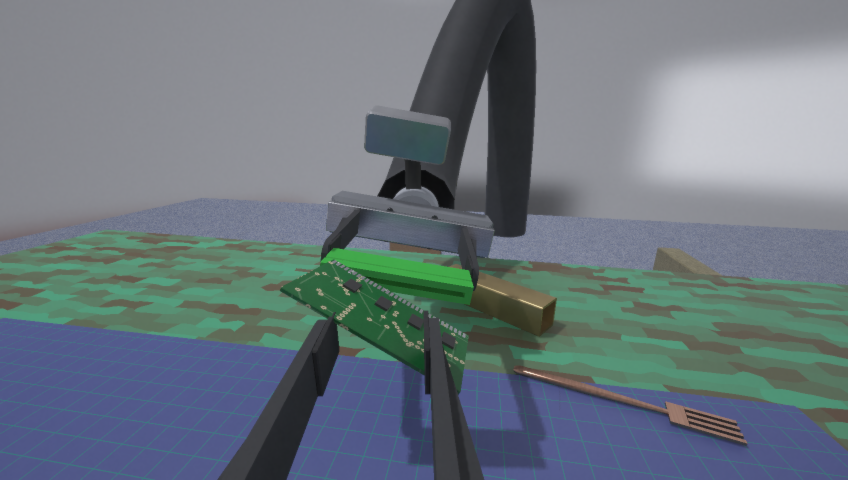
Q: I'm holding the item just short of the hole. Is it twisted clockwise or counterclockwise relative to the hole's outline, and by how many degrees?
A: Clockwise, 17 degrees.
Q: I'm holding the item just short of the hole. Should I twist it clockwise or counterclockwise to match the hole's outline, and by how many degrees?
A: Counterclockwise, 17 degrees.
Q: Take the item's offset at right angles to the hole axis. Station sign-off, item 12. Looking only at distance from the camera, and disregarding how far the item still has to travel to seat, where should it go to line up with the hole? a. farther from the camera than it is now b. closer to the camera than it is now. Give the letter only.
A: a
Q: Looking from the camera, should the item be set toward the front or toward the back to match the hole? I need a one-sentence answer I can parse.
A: It should be set toward the back.
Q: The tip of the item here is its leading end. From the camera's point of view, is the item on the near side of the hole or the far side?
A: The near side.
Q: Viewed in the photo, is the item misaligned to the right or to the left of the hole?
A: Right
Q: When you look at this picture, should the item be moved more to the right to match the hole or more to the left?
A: left
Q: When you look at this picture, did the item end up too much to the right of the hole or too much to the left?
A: right
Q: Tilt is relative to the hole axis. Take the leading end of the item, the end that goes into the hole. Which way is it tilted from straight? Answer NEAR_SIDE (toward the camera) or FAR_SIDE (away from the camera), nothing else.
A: FAR_SIDE
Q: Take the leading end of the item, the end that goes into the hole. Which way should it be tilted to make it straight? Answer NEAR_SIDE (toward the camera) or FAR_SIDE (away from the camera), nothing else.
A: NEAR_SIDE
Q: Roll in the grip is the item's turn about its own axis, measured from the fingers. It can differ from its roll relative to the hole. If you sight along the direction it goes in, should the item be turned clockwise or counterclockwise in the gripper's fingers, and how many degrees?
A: Counterclockwise, 28 degrees
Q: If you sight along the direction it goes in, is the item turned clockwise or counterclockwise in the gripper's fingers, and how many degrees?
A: Clockwise, 28 degrees
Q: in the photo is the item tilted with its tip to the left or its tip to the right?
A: right
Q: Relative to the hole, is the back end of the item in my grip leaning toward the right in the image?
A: No
